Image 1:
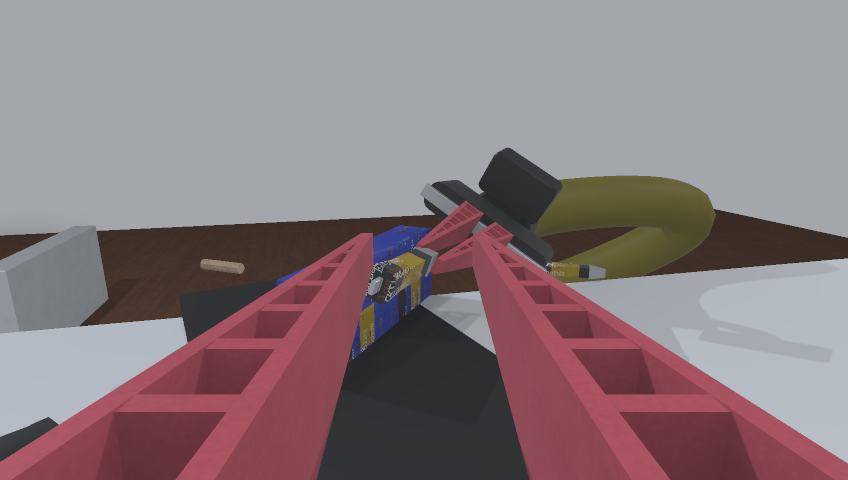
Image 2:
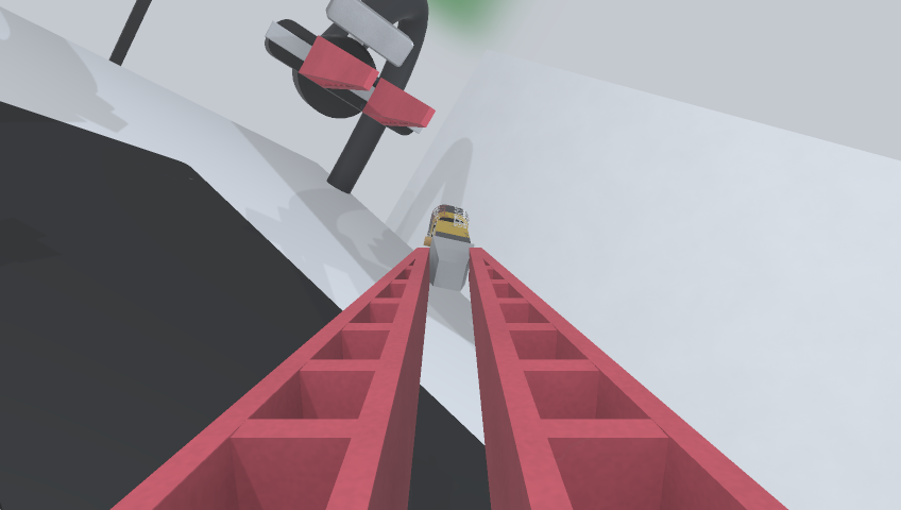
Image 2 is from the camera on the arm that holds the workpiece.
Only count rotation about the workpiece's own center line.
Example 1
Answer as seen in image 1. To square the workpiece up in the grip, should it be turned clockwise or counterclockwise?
clockwise

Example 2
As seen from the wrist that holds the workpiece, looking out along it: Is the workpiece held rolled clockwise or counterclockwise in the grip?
clockwise

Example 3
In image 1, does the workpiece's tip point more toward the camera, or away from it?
toward

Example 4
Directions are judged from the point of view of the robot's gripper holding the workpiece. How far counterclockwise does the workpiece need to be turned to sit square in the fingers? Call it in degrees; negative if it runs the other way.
13
